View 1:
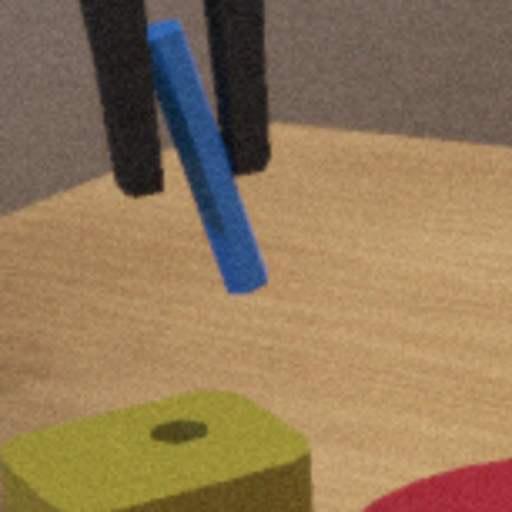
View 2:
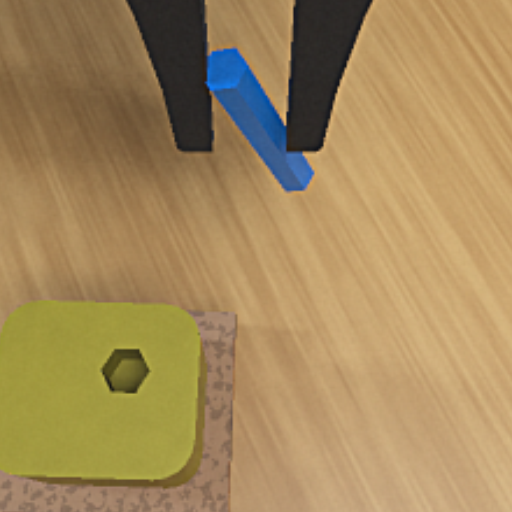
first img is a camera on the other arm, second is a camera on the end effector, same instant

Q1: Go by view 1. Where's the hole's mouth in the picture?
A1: (179, 431)
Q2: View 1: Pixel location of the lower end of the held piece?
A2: (248, 283)
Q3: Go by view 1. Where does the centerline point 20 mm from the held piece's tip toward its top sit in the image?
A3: (205, 164)
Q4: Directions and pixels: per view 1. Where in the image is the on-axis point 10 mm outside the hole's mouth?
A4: (173, 356)
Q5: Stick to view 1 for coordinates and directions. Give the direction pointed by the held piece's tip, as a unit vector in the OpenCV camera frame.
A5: [0.30, 0.87, 0.40]
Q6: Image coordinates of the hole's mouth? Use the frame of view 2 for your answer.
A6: (125, 370)
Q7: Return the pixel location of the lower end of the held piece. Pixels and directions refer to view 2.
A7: (295, 174)
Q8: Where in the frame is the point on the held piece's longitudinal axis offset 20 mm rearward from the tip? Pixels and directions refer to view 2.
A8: (265, 130)
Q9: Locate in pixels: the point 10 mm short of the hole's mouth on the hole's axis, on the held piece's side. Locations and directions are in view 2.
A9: (116, 359)
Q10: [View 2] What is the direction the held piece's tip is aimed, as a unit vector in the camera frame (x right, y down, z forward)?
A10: [0.28, 0.40, 0.87]
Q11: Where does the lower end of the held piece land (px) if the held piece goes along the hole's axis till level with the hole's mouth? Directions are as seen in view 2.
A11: (293, 184)
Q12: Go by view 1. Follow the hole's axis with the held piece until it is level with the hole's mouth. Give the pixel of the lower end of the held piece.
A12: (249, 313)
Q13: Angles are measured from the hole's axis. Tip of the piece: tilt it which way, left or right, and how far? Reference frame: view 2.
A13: 16° to the left
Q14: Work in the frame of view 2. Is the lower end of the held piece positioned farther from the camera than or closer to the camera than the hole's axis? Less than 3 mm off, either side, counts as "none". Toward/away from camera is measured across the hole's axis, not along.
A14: farther
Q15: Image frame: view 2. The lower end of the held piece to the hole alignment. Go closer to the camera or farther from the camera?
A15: closer
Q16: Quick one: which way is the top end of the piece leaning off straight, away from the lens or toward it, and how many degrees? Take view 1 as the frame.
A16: Toward the lens, 8°
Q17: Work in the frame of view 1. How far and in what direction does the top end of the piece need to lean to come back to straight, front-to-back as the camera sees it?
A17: 8° away from the camera
